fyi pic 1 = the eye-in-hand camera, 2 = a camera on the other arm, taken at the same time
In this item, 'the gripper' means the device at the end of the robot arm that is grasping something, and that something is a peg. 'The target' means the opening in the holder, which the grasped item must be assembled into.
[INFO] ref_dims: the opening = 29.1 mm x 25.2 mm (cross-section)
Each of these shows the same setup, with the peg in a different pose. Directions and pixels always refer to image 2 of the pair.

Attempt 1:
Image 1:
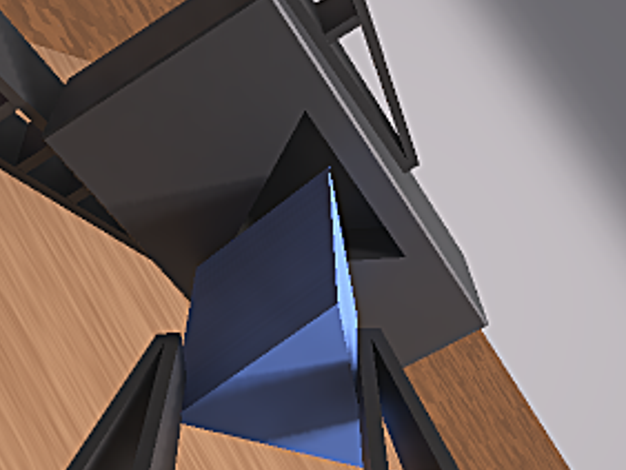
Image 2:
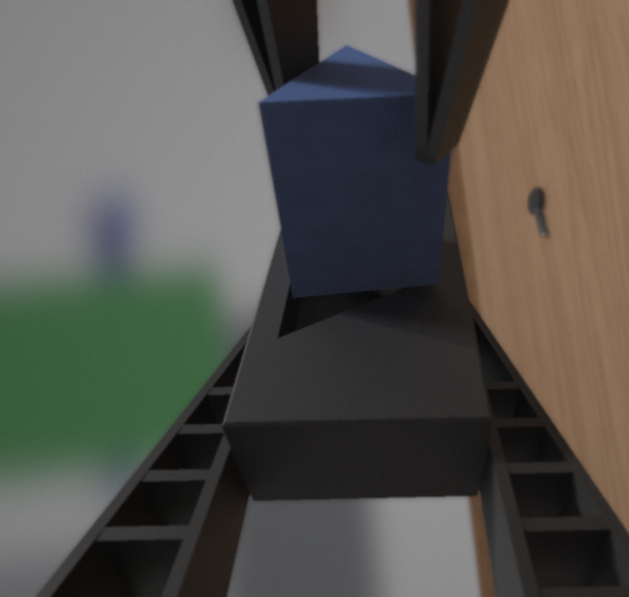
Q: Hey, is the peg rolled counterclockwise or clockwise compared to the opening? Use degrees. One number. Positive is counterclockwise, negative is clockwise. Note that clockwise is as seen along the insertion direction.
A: -22
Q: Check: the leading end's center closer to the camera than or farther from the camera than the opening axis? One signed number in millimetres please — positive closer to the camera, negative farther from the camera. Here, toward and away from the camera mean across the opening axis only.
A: -2.7

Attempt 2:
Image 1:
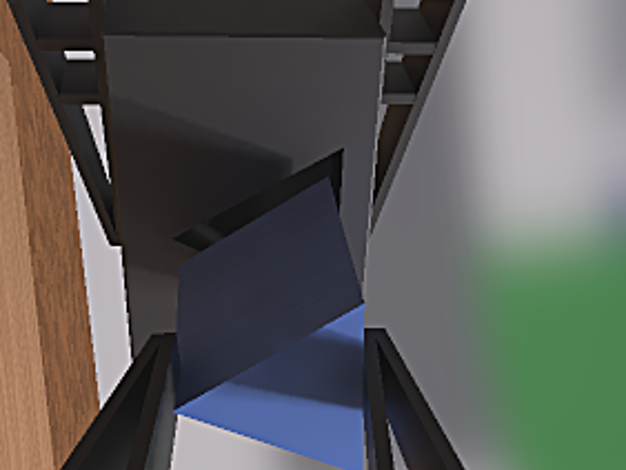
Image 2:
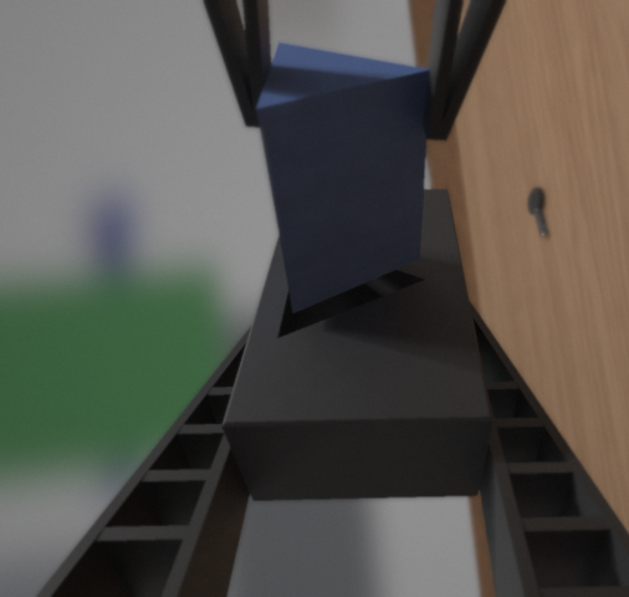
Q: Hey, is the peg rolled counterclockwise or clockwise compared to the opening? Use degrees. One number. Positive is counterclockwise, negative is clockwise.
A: 3
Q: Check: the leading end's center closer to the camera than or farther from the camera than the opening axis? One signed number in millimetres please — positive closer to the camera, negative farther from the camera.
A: -2.2

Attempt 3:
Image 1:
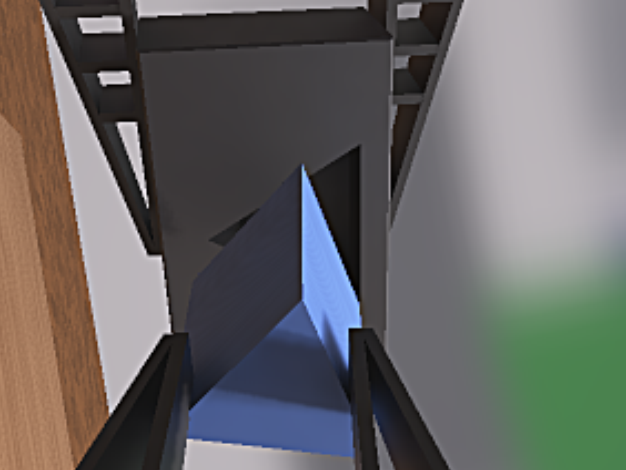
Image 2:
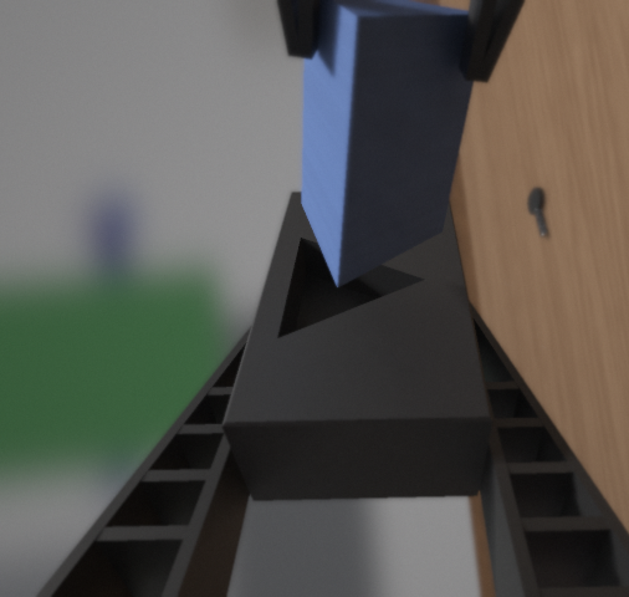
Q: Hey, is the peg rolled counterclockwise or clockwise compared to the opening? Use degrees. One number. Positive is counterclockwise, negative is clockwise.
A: 19
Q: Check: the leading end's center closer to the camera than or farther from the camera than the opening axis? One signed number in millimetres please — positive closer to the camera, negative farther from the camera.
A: 3.0
